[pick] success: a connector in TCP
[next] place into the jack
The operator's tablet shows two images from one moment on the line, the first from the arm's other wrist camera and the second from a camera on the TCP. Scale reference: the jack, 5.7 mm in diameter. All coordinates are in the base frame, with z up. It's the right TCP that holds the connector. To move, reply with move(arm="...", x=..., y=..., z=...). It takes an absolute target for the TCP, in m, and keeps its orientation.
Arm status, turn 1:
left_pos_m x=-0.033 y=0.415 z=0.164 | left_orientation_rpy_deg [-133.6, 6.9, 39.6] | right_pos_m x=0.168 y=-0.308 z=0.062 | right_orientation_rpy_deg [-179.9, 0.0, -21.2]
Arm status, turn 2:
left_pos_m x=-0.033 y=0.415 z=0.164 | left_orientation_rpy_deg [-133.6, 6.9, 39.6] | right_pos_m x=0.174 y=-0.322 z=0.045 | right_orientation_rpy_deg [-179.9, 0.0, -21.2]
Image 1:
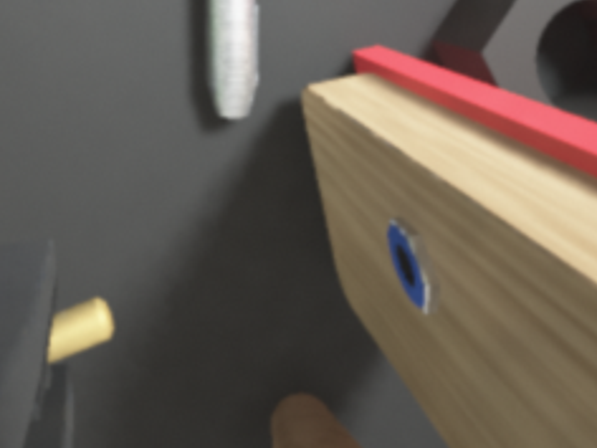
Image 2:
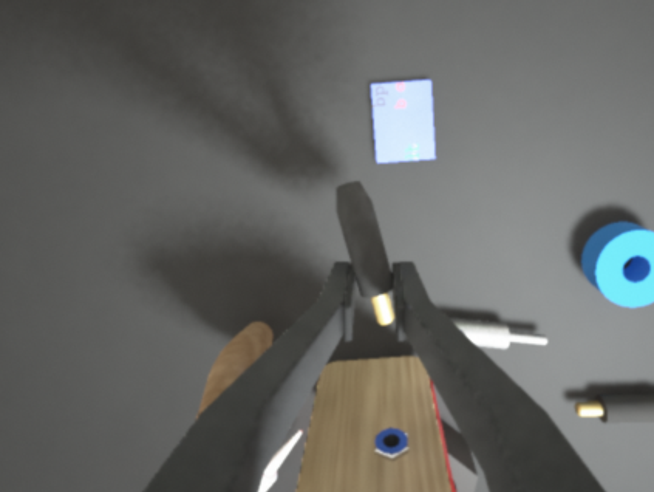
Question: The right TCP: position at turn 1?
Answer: x=0.168 y=-0.308 z=0.062

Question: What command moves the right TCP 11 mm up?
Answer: move(arm="right", x=0.174, y=-0.322, z=0.056)

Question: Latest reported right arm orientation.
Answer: [-179.9, 0.0, -21.2]
